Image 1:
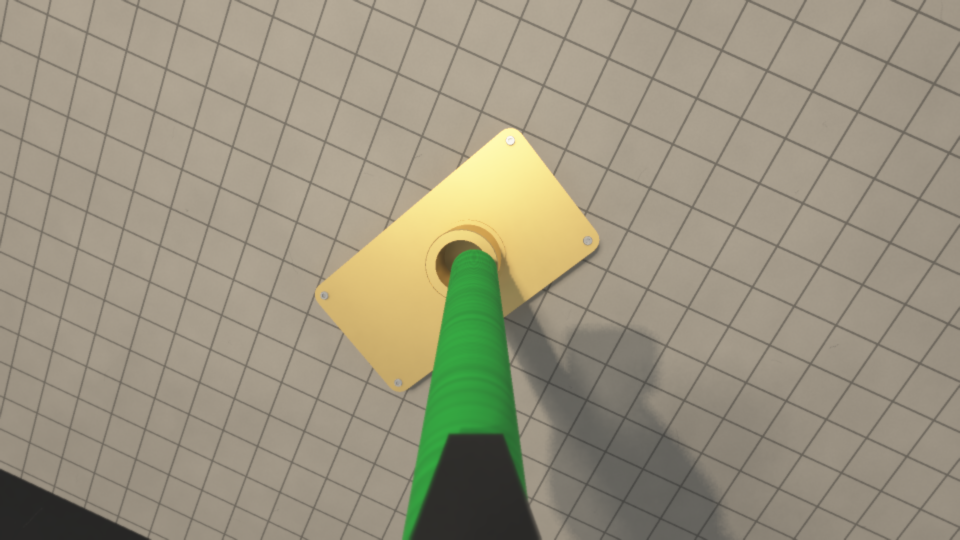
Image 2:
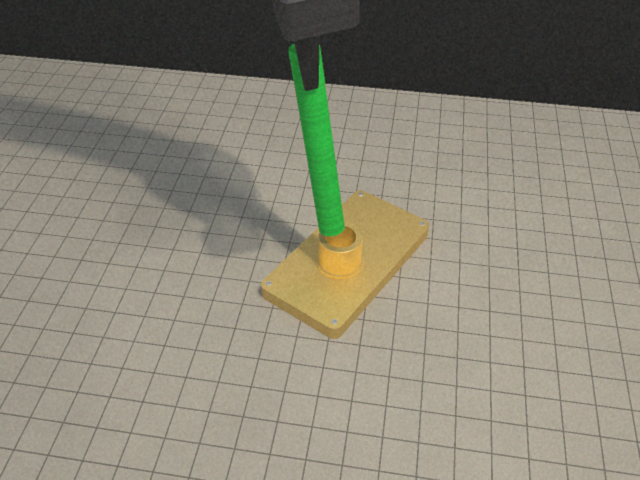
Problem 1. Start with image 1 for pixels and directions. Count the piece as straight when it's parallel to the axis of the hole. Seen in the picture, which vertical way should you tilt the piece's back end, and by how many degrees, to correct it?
Up, 8°

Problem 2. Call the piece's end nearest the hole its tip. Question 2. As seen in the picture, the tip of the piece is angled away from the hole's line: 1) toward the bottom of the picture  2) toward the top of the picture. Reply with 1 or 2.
2

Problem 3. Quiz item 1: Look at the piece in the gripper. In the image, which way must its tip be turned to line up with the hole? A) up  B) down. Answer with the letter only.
B

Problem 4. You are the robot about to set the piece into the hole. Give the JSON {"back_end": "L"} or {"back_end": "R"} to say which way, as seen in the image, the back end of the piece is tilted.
{"back_end": "R"}

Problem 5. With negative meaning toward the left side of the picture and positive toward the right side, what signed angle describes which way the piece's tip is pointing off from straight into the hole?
-6°

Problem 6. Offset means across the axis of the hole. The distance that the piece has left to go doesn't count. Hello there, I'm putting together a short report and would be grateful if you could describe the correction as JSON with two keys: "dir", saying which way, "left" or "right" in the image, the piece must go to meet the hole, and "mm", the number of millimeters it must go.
{"dir": "left", "mm": 6.3}

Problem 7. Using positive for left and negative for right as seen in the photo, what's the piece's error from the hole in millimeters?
-6.3 mm
